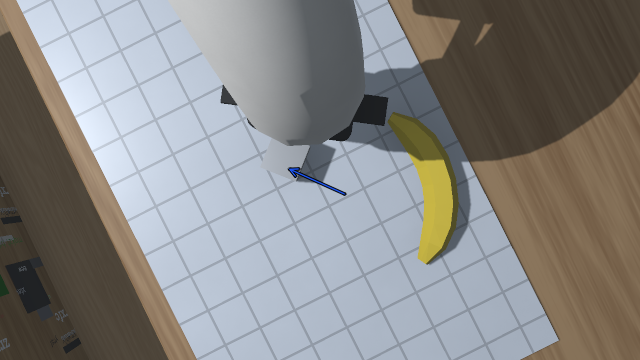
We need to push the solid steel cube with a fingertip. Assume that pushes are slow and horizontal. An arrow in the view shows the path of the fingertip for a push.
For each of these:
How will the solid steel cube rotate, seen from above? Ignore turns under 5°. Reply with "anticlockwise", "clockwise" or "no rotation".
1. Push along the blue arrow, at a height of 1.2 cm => clockwise
